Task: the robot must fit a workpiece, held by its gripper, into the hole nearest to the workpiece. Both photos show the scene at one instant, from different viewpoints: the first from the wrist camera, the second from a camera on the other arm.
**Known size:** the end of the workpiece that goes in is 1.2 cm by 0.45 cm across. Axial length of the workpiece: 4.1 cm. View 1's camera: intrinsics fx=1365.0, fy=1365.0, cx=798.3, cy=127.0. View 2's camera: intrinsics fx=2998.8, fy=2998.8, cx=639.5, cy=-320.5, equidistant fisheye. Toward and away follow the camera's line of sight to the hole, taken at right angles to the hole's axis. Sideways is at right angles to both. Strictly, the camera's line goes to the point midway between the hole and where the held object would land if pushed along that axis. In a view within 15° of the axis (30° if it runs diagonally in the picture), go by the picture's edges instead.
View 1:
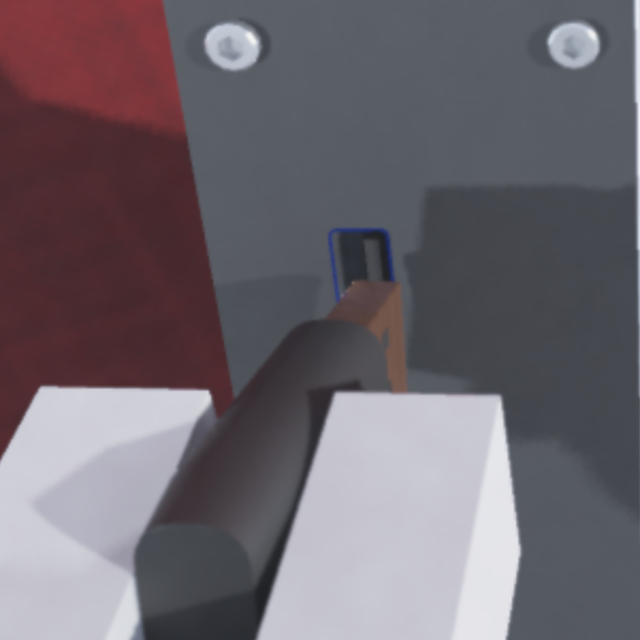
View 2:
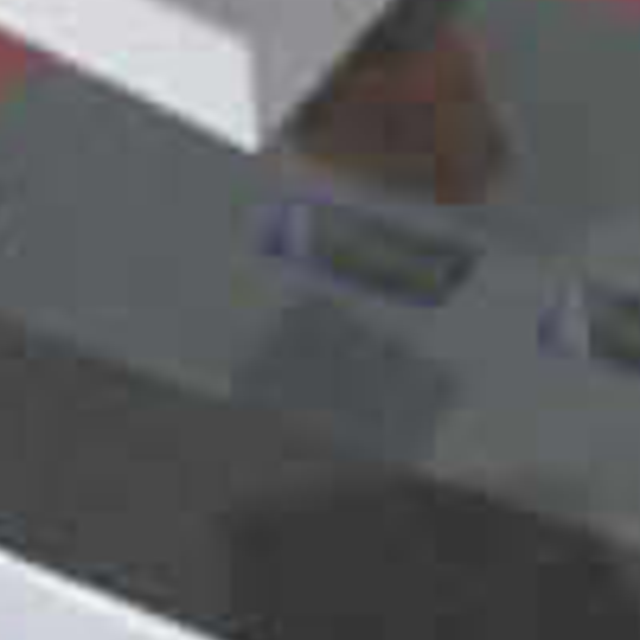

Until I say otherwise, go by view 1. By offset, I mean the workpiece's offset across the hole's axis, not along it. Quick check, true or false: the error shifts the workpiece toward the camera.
False
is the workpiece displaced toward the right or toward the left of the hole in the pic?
toward the right
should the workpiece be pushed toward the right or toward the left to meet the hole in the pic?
toward the left
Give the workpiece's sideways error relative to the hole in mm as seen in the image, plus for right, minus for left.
+2.9 mm
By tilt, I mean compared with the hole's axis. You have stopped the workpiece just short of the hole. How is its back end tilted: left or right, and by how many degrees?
Left, 9°
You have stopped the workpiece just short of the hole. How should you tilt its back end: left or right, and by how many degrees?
Right, 9°
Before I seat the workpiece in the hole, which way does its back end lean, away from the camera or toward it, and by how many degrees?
Toward the camera, by 6 degrees.
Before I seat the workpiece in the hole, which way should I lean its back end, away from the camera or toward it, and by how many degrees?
Away from the camera, by 6 degrees.
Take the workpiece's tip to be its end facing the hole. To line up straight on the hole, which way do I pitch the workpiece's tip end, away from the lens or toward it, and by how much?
Toward the lens, 6°
